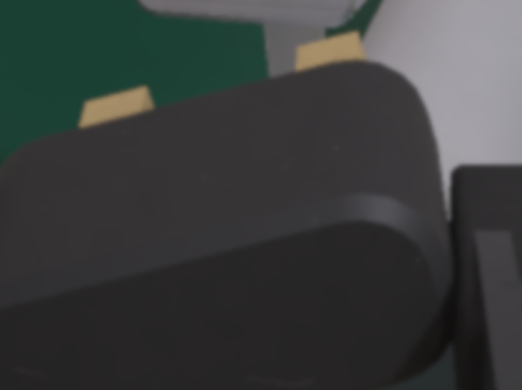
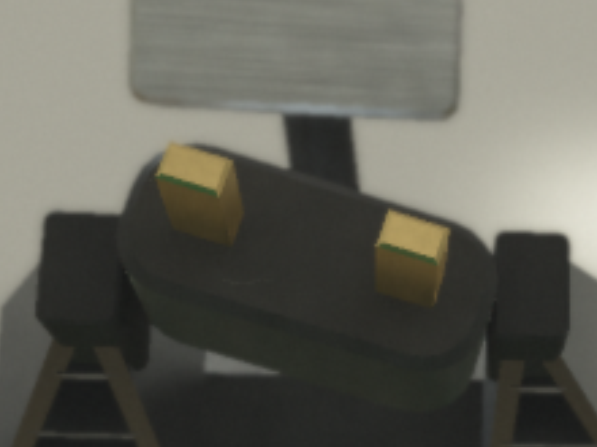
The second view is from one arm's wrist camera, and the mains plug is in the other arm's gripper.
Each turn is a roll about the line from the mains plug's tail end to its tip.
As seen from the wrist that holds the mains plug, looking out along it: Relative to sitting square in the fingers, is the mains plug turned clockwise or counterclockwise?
Counterclockwise
